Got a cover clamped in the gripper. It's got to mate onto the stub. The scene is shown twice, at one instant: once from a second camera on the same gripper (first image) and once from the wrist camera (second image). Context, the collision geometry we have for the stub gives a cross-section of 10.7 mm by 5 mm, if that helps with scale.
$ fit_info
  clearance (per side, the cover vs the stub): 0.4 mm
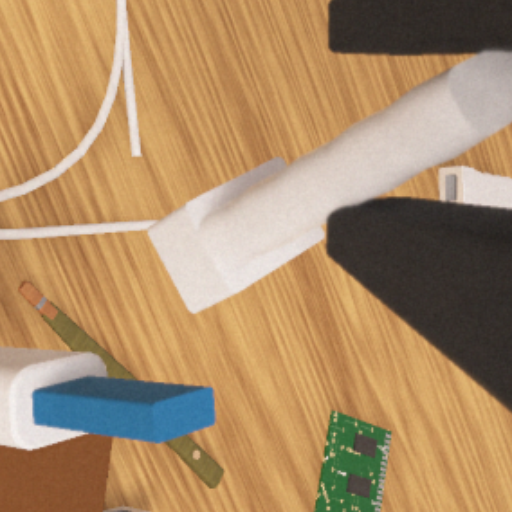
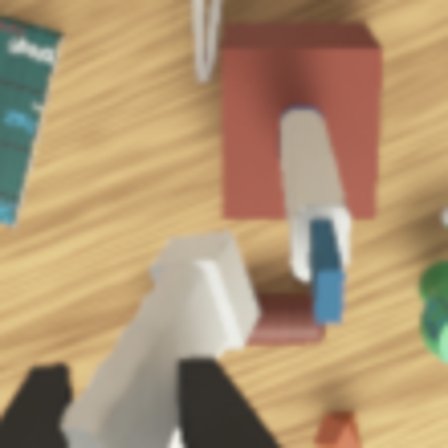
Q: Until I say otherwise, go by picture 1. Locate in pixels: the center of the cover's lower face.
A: [217, 244]

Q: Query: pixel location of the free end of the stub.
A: [185, 414]

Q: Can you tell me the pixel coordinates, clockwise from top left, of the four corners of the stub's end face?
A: [152, 403], [213, 385], [215, 424], [155, 444]

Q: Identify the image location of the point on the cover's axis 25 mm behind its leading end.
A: [333, 179]

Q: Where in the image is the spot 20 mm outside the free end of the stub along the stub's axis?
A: [305, 428]

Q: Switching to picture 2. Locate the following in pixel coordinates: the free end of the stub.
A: [330, 297]

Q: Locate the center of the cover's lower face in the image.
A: [214, 276]

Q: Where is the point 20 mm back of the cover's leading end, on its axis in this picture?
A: [175, 343]

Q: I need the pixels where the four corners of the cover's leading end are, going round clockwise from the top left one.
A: [168, 236], [232, 229], [261, 316], [198, 320]

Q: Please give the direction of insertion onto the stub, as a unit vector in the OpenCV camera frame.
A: [0.15, -0.21, 0.97]

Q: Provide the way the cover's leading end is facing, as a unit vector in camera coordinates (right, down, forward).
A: [0.42, -0.35, 0.83]

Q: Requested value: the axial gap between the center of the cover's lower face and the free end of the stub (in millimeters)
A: 2.6 mm

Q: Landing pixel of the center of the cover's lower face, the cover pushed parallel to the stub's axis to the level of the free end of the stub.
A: [215, 270]

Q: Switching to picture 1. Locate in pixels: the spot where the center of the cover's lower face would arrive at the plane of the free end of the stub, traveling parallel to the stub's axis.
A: [203, 245]

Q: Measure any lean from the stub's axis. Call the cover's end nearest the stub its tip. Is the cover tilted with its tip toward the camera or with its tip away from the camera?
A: It's tilted 13° with its tip away from the camera.

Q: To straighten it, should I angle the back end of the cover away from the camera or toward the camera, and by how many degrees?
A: Away from the camera, 13 degrees

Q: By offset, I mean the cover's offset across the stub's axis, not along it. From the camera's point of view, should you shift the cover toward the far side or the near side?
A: The near side

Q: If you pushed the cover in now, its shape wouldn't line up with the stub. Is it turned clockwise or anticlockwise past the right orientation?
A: It's turned anticlockwise past it.

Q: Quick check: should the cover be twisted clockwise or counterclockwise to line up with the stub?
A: clockwise

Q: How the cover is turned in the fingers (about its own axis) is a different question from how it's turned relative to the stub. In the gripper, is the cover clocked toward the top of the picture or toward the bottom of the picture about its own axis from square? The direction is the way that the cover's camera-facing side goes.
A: Down

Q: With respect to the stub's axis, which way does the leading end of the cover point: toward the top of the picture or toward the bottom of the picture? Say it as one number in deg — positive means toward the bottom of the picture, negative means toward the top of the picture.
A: 15

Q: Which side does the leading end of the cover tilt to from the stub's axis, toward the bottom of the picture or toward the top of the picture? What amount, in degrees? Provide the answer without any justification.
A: Down, 15°
